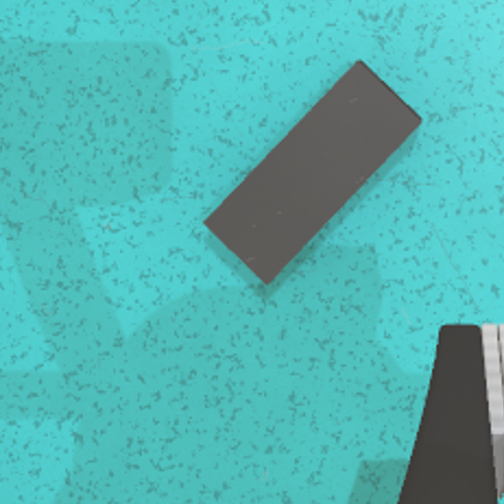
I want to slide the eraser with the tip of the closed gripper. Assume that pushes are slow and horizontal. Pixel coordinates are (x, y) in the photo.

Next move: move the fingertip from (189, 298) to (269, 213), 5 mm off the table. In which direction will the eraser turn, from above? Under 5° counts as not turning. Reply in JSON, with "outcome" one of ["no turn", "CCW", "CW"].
{"outcome": "no turn"}
